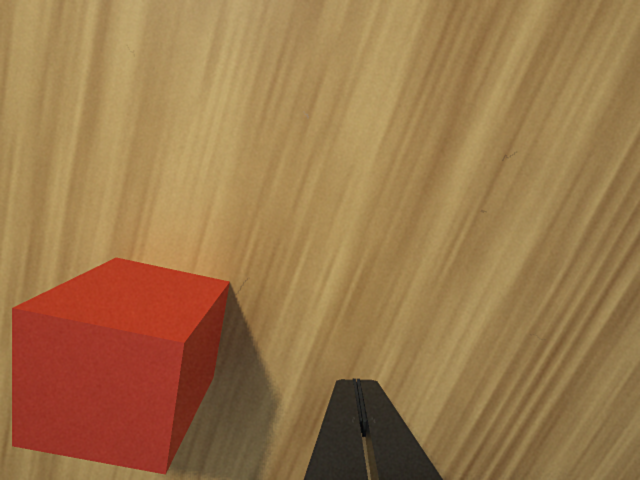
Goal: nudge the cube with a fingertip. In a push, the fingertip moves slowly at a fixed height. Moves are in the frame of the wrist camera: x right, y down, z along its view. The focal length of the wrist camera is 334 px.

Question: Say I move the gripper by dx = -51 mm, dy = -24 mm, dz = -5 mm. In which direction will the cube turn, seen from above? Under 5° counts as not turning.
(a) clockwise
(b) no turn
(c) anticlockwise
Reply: c
